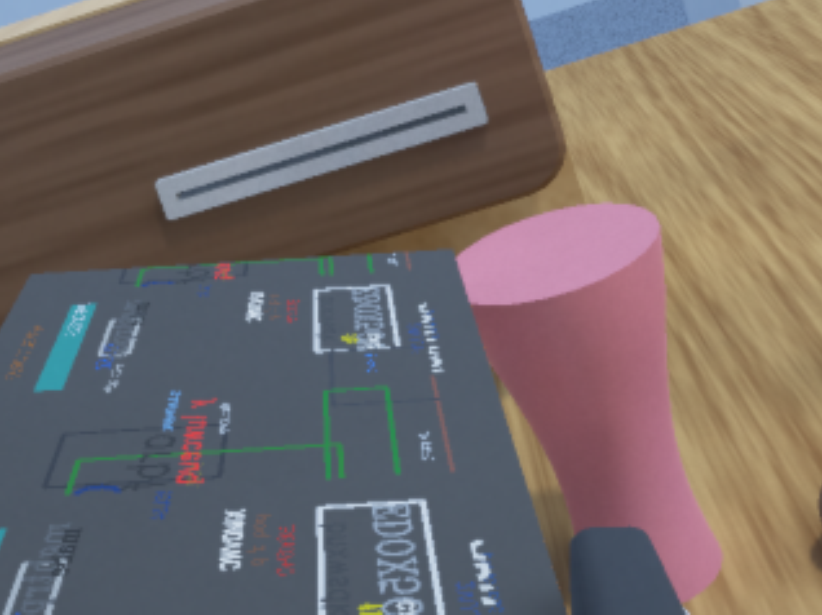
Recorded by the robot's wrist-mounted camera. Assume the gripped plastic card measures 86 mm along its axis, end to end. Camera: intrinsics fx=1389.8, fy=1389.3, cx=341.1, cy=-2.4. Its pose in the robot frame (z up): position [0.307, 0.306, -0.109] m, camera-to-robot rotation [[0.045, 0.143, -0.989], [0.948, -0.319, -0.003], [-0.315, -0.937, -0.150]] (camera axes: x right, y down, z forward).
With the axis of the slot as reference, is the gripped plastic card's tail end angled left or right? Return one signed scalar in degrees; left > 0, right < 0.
-3.7
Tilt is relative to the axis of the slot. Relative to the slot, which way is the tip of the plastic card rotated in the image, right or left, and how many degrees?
Left, 3.7 degrees
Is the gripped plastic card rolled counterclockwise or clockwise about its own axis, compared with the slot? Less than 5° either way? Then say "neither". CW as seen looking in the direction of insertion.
clockwise
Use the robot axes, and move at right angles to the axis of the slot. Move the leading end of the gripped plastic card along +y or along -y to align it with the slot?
+y
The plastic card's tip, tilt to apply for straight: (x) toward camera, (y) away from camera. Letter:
x
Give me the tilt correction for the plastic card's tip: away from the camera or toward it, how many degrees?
Toward the camera, 2.1°
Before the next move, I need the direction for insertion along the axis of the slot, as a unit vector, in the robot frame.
[-1.00, 0.10, 0.00]
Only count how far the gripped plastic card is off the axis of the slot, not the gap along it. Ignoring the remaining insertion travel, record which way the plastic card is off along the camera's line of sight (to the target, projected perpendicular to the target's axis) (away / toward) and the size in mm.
Toward, 4 mm
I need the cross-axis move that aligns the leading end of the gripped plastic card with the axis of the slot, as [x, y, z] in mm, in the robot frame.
[0.3, 3.4, -7.2]
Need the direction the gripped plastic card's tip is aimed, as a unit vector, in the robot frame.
[-1.00, 0.02, 0.00]
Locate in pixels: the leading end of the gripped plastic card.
(242, 264)
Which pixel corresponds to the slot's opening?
(319, 153)
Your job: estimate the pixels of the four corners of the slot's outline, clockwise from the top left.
(179, 192), (460, 105), (462, 113), (182, 199)
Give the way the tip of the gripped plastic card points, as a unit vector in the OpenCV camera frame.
[-0.02, -0.15, 0.99]
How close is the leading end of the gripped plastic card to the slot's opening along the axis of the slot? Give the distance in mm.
70 mm
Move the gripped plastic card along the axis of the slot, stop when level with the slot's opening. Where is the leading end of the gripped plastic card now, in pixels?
(288, 121)
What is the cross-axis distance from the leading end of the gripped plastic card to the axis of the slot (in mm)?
8
